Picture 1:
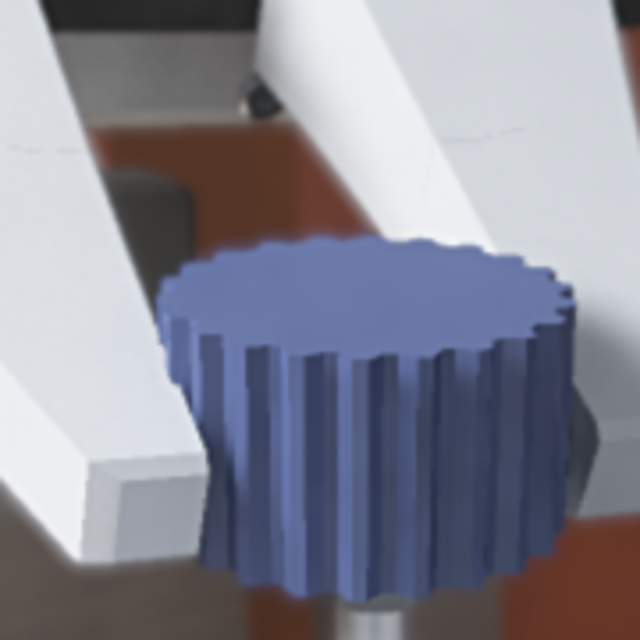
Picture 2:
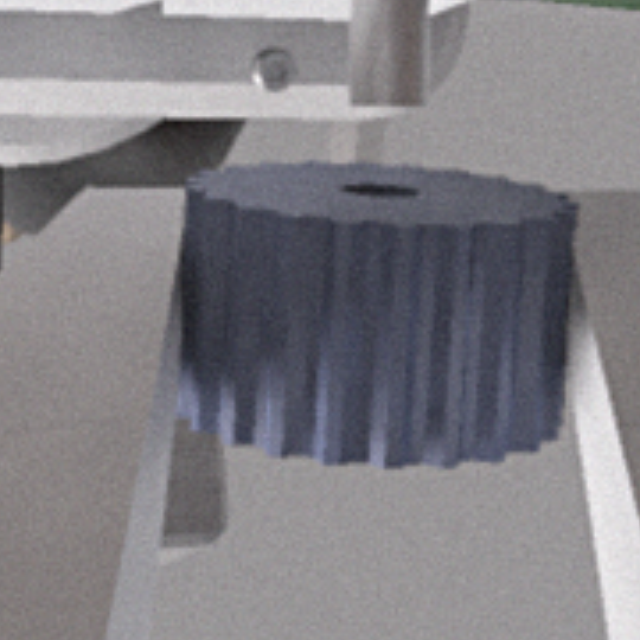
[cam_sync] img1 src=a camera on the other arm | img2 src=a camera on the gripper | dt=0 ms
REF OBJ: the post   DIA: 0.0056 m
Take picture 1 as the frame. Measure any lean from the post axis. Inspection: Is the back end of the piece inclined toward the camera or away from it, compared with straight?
The back end is inclined 7° toward the camera.
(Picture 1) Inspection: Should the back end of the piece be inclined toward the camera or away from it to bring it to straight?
The back end should be inclined 7° away from the camera.
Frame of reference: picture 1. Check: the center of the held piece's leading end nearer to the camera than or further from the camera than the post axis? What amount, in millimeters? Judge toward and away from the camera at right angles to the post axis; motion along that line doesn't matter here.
Further, 0.9 mm
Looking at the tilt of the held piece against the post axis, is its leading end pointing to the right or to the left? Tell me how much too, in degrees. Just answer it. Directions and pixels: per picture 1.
0 degrees
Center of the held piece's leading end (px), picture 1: (364, 515)
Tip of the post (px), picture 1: (375, 601)
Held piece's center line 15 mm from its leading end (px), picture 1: (366, 309)
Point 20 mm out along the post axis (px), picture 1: (377, 319)
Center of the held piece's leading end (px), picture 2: (381, 190)
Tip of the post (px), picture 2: (388, 106)
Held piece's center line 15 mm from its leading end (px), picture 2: (369, 396)
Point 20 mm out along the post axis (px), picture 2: (384, 385)
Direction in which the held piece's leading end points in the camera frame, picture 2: [0.05, -0.99, -0.14]
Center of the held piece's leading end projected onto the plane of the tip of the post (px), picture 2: (382, 106)
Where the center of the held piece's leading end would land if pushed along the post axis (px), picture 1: (364, 597)
